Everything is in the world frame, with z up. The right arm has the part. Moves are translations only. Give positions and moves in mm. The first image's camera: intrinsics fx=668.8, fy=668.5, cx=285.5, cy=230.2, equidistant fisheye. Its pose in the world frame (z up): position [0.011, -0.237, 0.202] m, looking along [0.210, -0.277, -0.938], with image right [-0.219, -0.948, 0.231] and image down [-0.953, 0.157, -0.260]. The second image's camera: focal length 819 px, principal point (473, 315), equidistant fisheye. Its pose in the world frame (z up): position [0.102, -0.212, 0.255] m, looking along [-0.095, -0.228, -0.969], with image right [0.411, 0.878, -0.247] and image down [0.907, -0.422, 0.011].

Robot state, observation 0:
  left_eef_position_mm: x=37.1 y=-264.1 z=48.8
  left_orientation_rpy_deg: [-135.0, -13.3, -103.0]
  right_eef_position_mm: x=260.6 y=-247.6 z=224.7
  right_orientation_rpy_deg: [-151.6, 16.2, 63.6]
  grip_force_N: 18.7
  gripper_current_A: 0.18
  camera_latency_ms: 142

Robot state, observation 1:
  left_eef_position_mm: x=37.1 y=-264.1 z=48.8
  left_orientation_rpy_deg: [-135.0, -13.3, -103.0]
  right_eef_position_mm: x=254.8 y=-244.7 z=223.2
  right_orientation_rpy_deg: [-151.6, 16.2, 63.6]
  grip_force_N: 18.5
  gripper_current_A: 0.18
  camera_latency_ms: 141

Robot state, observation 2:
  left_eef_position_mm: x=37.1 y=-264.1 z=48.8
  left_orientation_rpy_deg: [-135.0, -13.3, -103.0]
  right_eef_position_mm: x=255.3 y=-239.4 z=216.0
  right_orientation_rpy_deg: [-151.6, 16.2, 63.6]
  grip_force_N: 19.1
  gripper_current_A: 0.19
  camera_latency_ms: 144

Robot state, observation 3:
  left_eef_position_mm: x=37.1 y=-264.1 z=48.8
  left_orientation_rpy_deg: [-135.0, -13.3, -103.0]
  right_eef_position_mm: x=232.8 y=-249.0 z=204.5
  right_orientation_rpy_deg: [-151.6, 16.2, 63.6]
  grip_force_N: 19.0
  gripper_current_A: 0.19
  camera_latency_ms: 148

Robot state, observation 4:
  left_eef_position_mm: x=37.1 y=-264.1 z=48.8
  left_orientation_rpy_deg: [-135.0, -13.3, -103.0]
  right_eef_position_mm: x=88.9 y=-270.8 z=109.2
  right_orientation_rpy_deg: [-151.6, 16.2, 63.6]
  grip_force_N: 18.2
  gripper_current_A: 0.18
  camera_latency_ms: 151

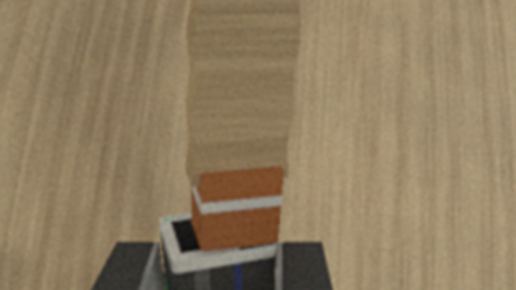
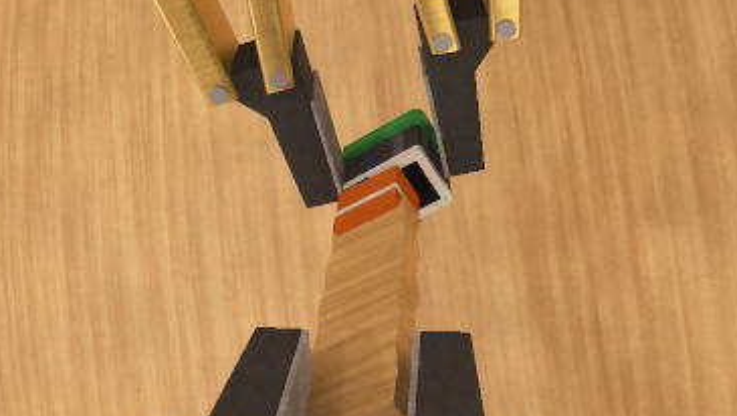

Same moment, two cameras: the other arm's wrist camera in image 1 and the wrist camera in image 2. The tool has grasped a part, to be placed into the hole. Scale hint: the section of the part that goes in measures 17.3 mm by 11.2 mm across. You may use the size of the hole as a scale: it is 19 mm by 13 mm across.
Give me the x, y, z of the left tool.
x=37.1 y=-264.1 z=48.8
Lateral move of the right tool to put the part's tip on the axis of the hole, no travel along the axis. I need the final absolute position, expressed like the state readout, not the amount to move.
x=91.3 y=-267.4 z=107.1
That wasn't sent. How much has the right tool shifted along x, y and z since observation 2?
x=-166.4 y=-31.4 z=-106.8
